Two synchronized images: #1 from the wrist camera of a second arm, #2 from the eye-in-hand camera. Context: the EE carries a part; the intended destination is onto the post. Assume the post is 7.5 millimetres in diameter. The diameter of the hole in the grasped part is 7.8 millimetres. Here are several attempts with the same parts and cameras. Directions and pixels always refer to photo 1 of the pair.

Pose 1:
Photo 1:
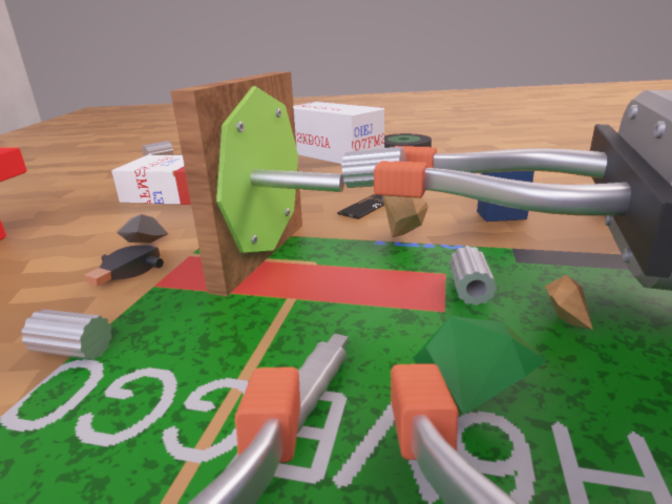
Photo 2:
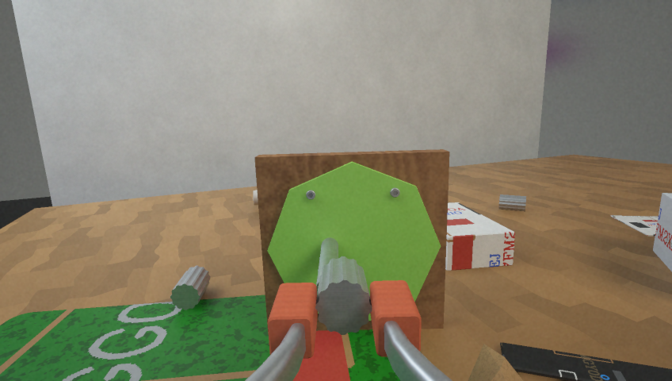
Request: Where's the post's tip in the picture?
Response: (341, 183)
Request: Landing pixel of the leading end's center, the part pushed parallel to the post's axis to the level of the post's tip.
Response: (345, 170)

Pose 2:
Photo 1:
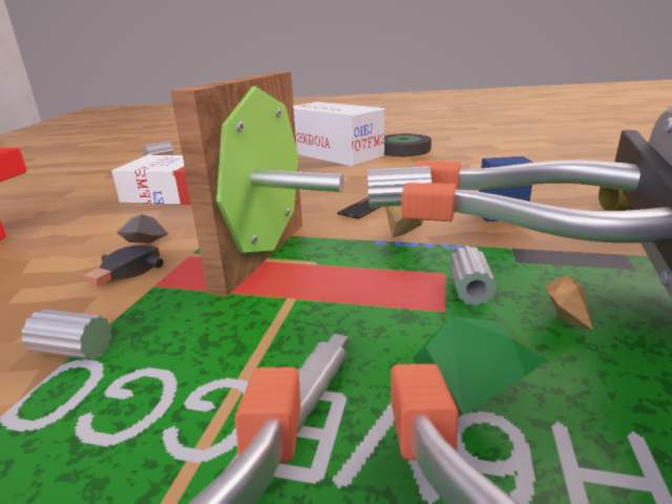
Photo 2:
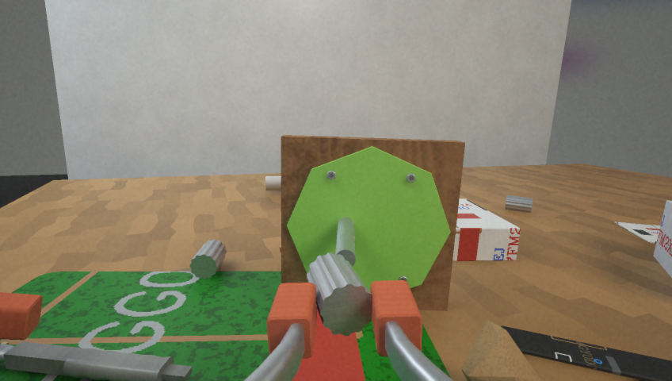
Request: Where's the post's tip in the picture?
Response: (341, 183)
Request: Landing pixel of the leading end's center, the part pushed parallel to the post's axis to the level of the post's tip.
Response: (337, 186)

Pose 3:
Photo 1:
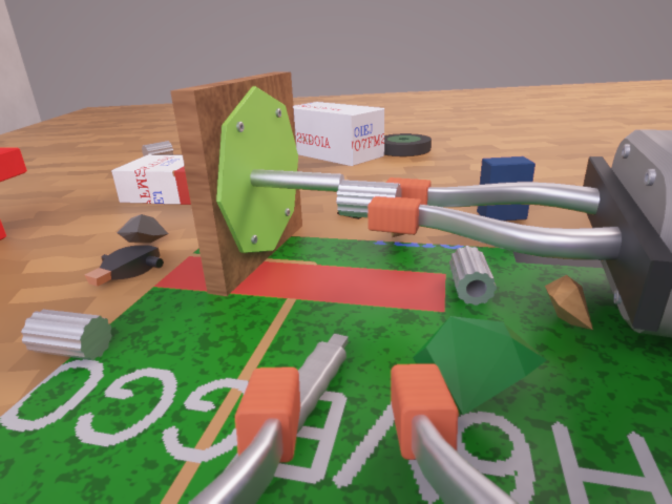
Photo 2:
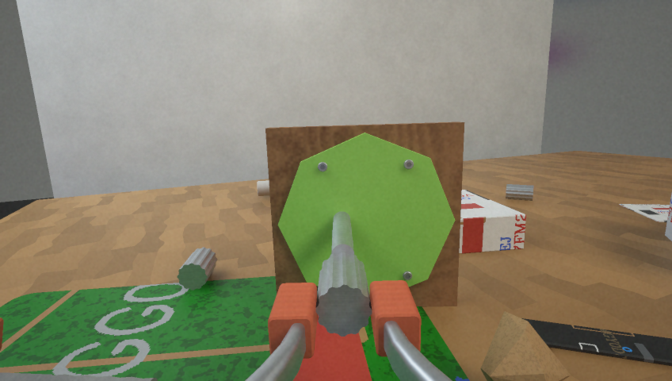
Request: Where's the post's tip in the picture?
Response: (341, 183)
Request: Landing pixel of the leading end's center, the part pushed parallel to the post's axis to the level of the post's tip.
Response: (342, 197)
